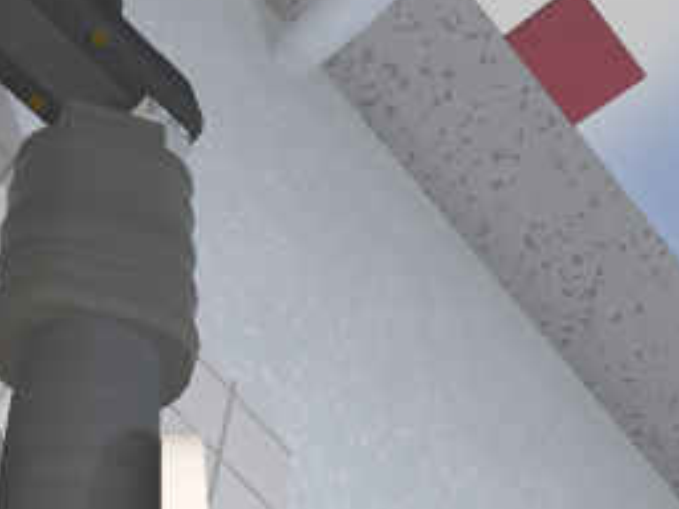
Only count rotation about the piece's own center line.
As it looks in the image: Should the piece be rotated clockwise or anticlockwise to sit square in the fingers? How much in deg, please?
16.9° anticlockwise
